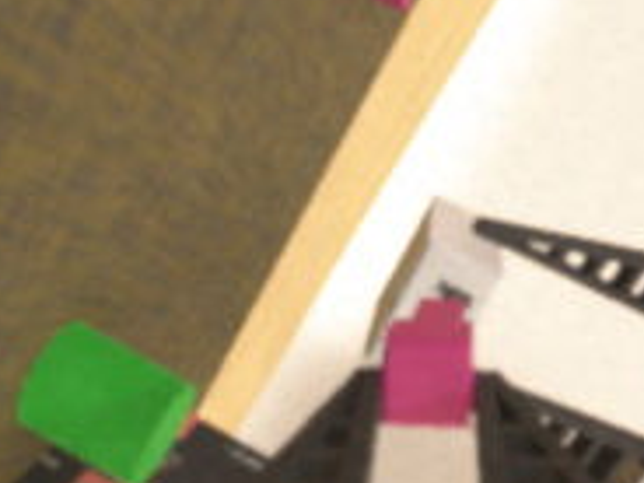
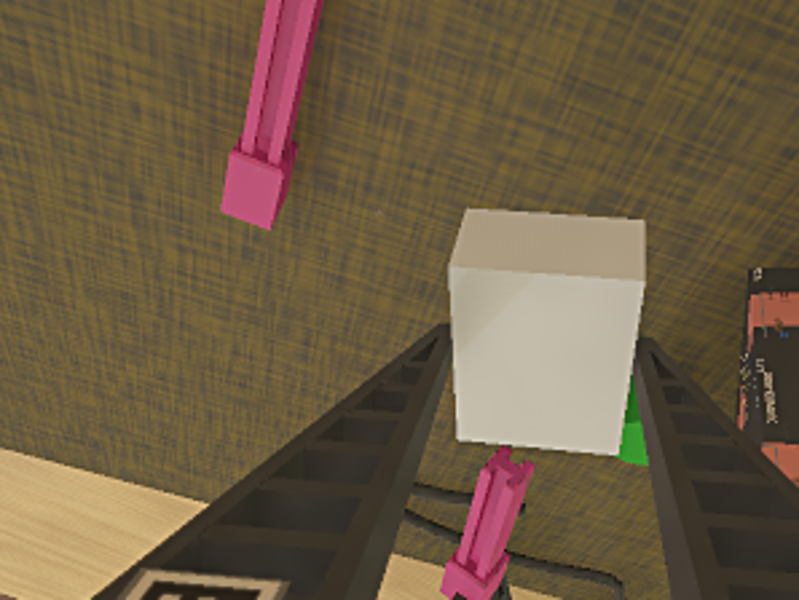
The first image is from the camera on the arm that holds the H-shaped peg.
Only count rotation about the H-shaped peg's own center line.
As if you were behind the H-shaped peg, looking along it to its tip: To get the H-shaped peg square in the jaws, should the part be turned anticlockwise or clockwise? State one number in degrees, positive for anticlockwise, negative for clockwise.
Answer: 0.3
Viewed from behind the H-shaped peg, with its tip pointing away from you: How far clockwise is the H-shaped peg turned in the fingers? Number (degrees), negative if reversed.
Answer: 0.3
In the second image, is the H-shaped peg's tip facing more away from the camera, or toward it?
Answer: Toward
